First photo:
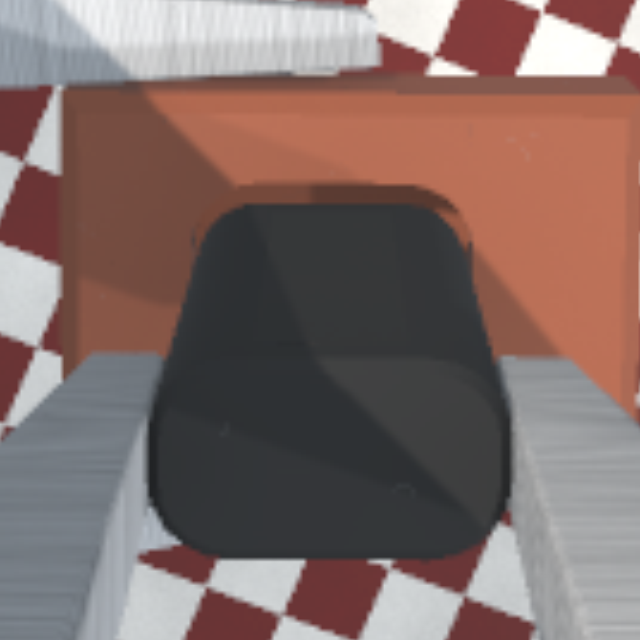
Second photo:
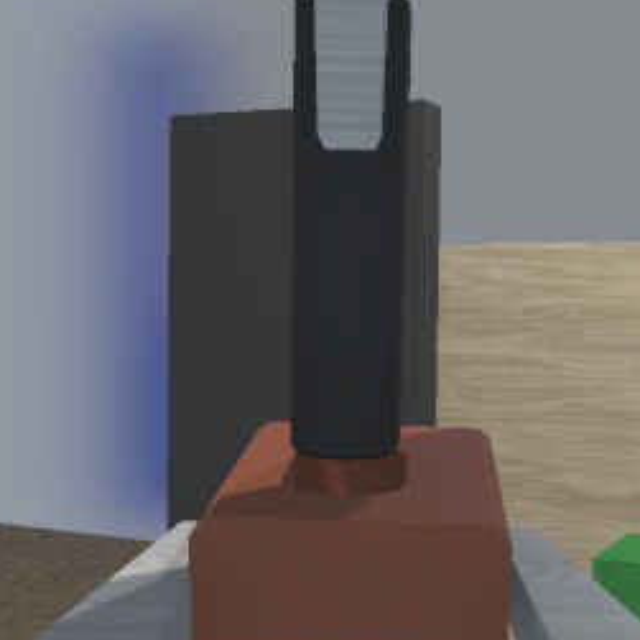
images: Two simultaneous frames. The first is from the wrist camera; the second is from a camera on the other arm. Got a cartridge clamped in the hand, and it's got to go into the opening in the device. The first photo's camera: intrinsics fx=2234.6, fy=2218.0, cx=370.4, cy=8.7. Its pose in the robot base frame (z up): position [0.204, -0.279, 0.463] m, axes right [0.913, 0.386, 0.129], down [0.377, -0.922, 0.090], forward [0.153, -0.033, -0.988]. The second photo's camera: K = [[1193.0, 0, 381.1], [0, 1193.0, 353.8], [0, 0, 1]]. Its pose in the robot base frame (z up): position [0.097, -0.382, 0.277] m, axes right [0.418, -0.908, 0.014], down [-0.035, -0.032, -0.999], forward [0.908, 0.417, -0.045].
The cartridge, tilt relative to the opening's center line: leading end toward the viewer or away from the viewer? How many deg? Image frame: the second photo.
0°
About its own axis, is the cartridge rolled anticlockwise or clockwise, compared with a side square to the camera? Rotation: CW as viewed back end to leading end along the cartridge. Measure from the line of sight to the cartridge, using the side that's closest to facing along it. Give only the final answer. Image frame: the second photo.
Clockwise
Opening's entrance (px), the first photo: [331, 266]
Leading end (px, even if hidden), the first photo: [331, 276]
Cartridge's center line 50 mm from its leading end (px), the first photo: [330, 430]
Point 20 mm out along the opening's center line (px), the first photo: [331, 316]
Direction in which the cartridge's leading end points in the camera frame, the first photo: [-0.02, -0.10, 0.99]
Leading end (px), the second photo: [348, 439]
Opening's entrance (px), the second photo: [347, 468]
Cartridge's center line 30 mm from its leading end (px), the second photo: [351, 217]
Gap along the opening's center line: 4.1 mm
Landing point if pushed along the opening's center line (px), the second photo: [347, 468]
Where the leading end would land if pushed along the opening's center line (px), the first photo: [331, 266]
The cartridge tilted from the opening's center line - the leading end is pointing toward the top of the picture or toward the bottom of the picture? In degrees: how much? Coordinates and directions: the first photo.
0°
